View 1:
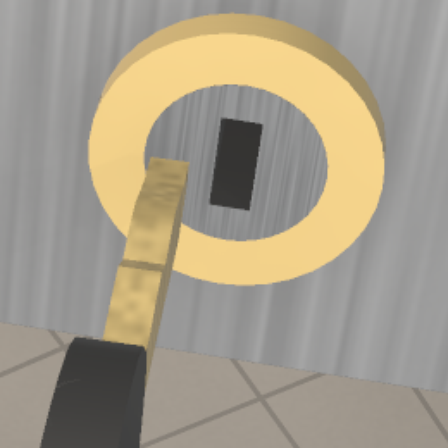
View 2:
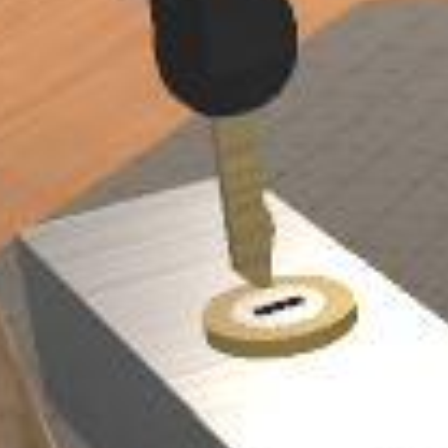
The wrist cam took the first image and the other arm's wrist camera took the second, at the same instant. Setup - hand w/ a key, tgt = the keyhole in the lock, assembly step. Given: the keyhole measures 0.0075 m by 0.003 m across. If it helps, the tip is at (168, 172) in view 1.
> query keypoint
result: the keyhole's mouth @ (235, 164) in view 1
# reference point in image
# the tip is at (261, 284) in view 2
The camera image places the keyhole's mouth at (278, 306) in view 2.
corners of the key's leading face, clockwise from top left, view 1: (150, 156), (189, 162), (186, 187), (148, 182)
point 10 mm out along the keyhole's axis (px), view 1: (220, 244)
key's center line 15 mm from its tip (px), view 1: (137, 300)
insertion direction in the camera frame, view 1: [0.08, -0.48, 0.87]
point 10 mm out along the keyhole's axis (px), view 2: (269, 239)
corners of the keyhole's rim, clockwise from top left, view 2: (249, 310), (299, 295), (307, 302), (258, 317)
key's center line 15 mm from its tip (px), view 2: (247, 184)
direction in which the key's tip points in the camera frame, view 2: [0.11, 0.89, 0.44]
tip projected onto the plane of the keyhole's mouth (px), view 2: (263, 296)
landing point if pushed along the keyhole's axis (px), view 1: (172, 158)
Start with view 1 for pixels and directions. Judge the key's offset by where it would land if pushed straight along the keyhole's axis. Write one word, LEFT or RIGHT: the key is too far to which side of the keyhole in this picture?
LEFT
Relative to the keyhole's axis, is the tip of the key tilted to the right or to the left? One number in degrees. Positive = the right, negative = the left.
0
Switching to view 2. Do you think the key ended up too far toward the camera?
No
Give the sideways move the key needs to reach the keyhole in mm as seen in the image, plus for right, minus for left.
+1.9 mm
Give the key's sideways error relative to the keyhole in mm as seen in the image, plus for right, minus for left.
-1.9 mm
